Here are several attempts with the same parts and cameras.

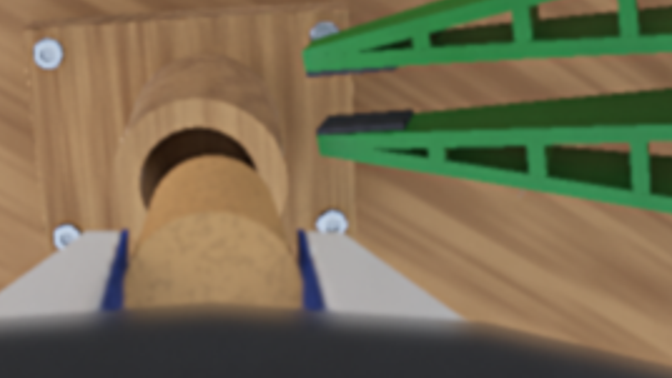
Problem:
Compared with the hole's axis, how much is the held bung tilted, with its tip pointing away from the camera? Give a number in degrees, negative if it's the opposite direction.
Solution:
4
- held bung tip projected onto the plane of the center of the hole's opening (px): (216, 165)
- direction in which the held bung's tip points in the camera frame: [0.00, -0.22, 0.98]

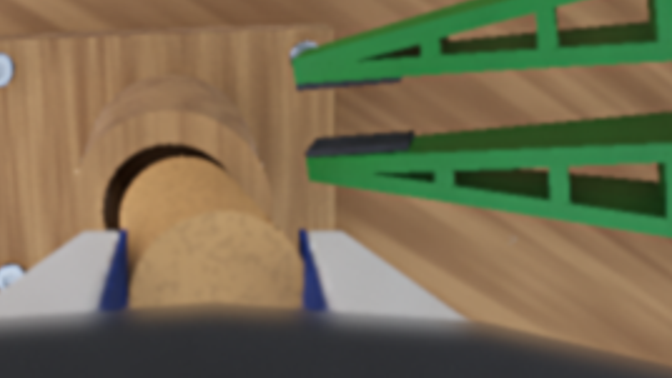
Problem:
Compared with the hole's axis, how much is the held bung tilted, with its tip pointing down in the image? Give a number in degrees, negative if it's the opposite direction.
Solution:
0
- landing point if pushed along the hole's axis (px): (183, 214)
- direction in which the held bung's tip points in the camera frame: [-0.14, -0.22, 0.97]

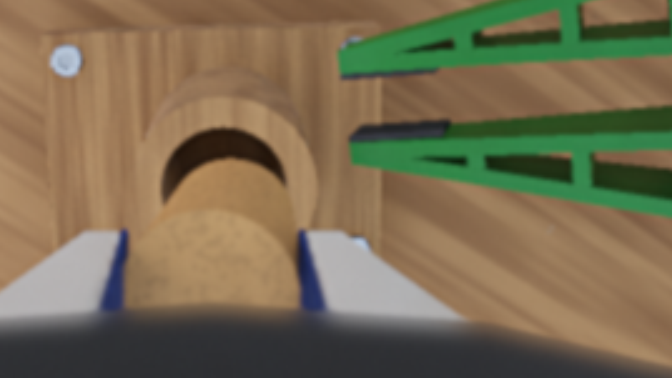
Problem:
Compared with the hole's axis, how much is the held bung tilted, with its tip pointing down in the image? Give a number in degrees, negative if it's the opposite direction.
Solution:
1
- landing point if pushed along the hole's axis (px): (233, 194)
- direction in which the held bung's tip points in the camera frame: [0.09, -0.20, 0.98]

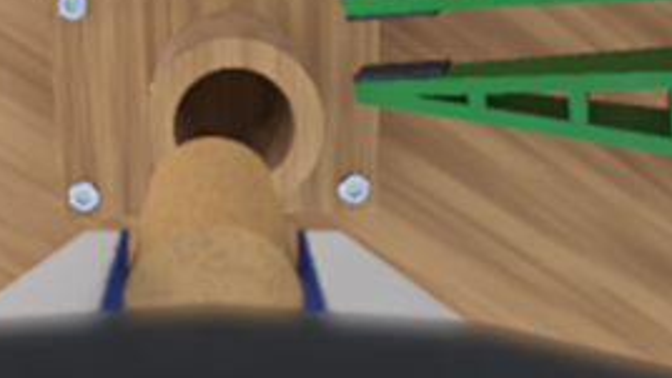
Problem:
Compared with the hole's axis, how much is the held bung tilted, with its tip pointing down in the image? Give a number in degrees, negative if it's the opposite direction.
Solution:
-4
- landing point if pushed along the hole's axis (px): (212, 154)
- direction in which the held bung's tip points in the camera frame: [0.00, -0.33, 0.94]

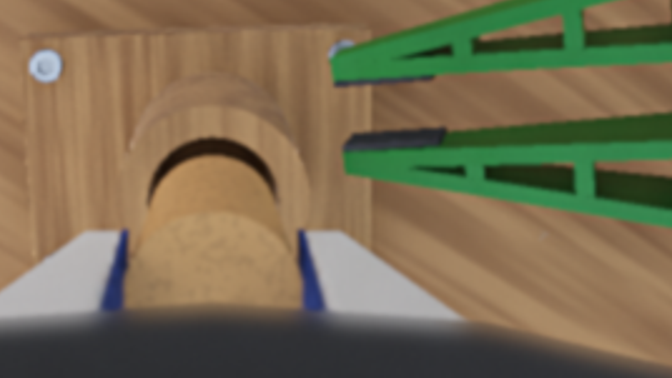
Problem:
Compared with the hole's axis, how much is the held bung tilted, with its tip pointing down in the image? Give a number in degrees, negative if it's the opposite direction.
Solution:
0
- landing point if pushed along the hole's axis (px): (213, 201)
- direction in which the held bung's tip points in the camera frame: [0.00, -0.22, 0.98]

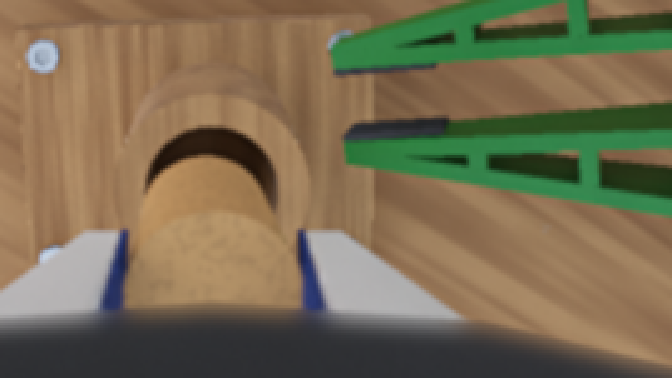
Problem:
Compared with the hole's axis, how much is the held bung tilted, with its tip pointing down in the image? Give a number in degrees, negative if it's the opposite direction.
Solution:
0
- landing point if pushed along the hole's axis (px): (205, 205)
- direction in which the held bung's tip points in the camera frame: [-0.04, -0.22, 0.98]

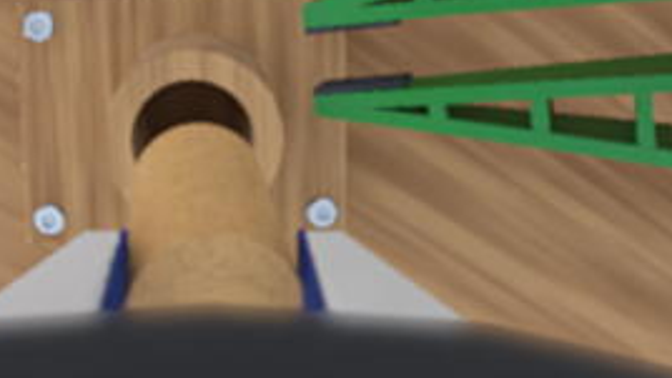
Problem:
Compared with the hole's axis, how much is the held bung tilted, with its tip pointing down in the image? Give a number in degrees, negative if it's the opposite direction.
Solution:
-13
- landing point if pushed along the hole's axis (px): (200, 151)
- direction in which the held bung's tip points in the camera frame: [-0.07, -0.41, 0.91]

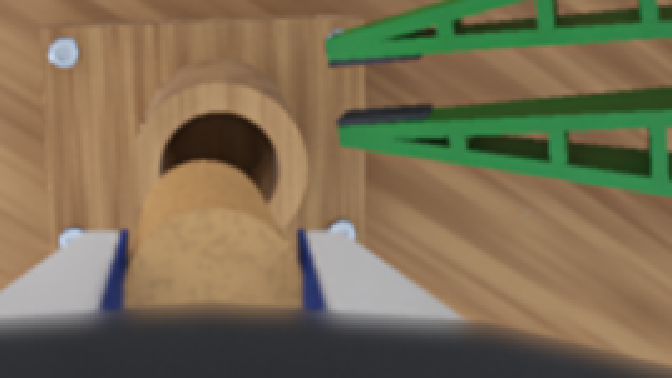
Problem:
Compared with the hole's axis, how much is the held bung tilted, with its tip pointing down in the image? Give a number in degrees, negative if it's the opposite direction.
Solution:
1
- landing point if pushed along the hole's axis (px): (205, 182)
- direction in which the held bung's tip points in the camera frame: [-0.04, -0.19, 0.98]
